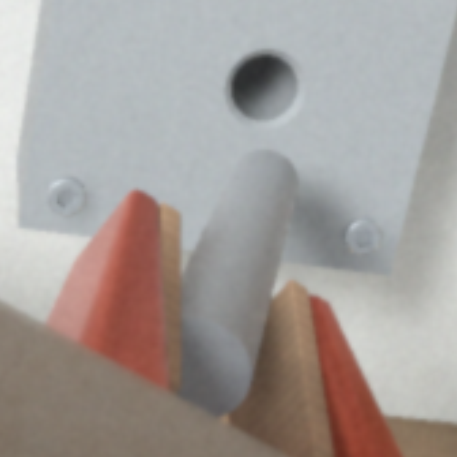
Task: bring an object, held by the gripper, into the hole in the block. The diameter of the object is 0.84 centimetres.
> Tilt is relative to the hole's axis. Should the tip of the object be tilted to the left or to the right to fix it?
The tip should be tilted to the left.
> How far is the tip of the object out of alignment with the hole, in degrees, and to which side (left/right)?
16 degrees, right
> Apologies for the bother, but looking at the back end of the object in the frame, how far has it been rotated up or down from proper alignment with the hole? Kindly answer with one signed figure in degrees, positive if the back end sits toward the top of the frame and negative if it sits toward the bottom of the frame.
+4°
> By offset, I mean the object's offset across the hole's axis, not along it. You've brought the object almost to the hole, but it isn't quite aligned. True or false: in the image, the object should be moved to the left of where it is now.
False
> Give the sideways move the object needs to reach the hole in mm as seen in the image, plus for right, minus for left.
+2.8 mm
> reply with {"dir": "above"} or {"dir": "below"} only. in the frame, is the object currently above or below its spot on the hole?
{"dir": "below"}
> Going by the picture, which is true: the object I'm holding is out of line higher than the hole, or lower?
lower
